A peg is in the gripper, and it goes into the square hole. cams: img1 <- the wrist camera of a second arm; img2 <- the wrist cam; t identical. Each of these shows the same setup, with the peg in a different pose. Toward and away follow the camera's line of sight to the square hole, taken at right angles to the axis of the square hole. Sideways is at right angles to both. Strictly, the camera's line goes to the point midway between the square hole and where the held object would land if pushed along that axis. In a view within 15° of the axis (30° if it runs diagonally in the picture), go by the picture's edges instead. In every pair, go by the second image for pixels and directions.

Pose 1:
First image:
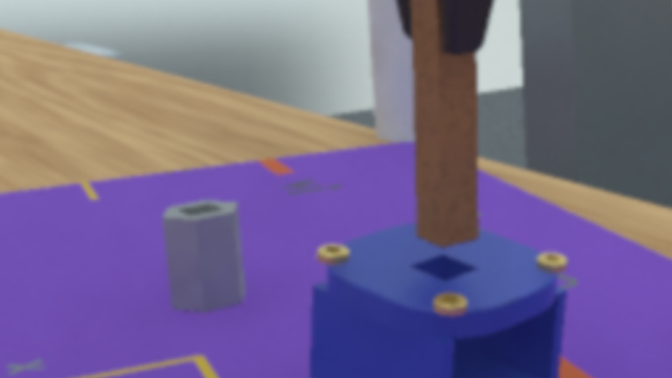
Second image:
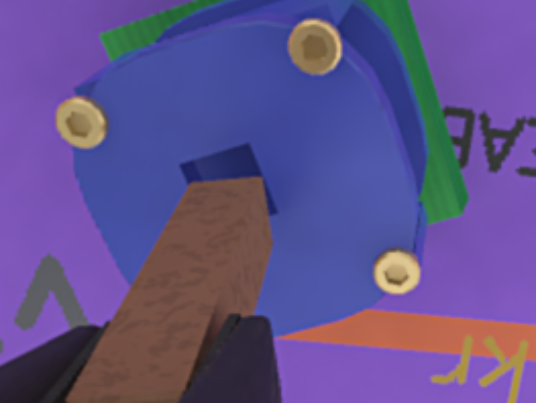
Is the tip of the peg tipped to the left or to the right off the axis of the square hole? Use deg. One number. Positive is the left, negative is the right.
5
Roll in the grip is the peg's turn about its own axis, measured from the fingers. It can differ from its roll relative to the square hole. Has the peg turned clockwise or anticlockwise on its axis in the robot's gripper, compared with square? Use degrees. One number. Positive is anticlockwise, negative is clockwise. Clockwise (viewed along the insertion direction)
0
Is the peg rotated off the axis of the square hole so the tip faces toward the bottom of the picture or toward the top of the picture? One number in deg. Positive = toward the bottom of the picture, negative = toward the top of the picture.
2
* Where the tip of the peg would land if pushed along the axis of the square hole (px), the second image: (241,198)
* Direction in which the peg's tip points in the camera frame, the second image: [-0.05, -0.48, 0.88]

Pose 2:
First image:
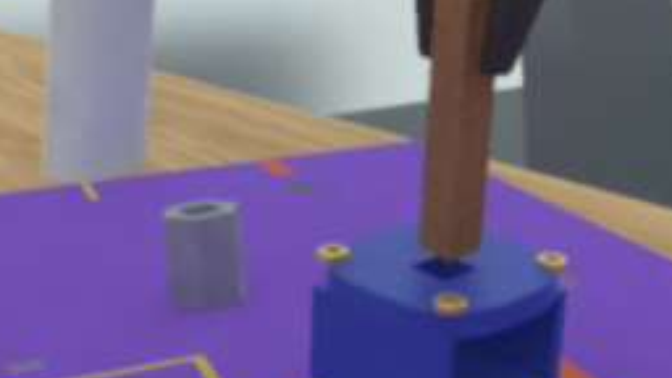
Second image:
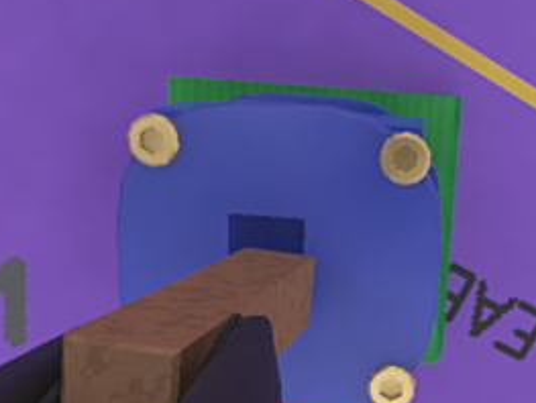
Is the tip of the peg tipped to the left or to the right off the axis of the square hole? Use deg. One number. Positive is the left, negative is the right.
-4
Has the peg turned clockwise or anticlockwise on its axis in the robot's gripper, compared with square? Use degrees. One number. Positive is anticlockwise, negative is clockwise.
-11
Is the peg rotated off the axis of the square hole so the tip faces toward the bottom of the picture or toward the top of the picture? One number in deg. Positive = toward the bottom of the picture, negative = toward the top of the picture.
4
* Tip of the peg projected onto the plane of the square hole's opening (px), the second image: (281,281)
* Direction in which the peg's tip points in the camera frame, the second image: [0.06, -0.25, 0.97]

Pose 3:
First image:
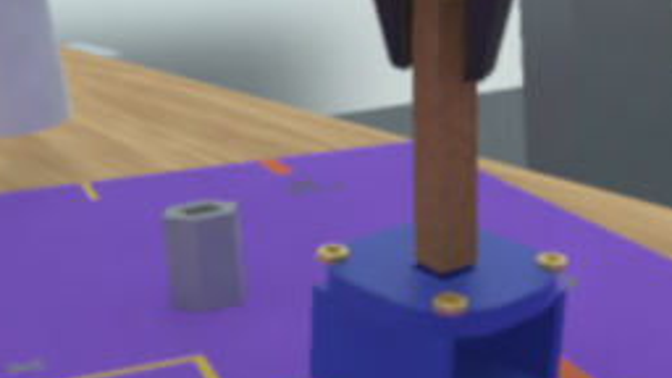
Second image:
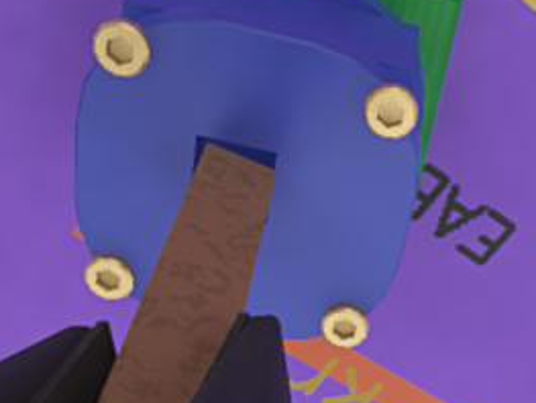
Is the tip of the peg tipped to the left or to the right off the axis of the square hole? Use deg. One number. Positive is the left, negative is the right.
3
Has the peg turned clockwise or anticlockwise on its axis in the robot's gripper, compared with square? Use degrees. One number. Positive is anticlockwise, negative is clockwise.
-30
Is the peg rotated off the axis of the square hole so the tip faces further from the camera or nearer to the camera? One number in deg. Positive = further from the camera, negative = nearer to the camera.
3
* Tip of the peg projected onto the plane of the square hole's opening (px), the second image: (232,184)
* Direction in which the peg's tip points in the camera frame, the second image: [-0.05, -0.55, 0.83]

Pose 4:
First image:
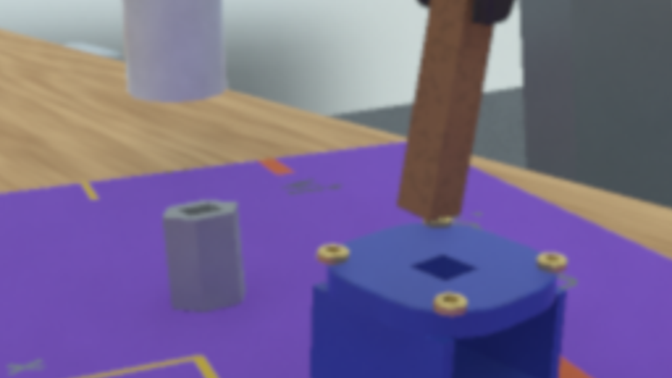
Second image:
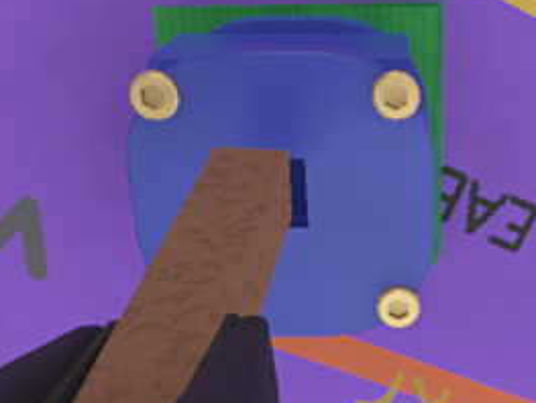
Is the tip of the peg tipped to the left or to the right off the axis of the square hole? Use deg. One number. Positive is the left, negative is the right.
0
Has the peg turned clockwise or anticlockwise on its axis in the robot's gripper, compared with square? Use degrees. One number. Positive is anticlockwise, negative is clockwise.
-7
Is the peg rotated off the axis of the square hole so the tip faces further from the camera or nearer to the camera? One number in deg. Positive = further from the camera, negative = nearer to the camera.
-7
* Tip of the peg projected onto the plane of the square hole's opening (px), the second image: (266,152)
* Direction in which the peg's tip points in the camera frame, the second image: [0.02, -0.57, 0.82]
